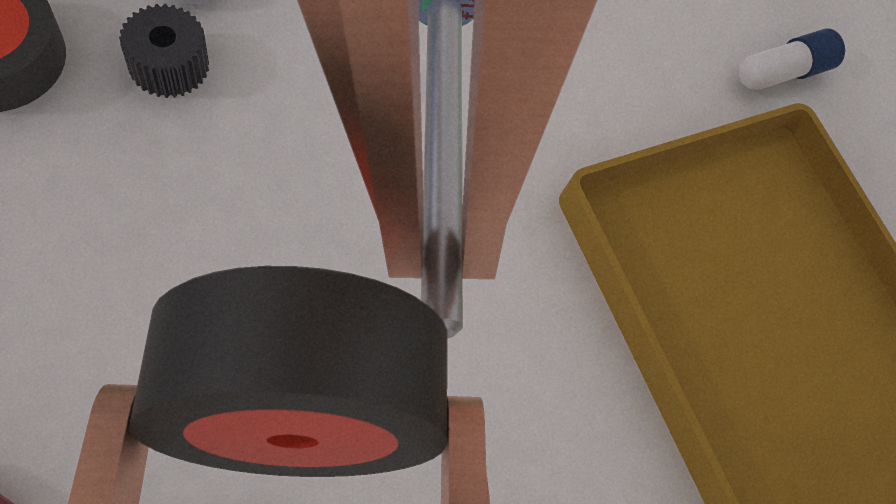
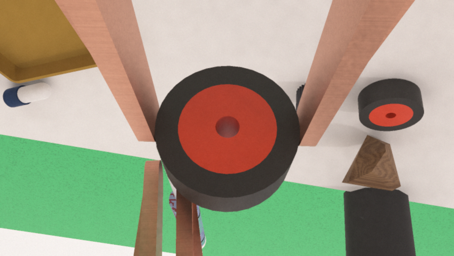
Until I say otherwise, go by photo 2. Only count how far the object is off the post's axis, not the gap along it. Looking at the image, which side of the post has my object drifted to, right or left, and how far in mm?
Right, 19.3 mm
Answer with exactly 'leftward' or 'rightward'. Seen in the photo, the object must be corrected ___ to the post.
leftward
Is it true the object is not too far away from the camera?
Yes
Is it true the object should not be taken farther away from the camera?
No
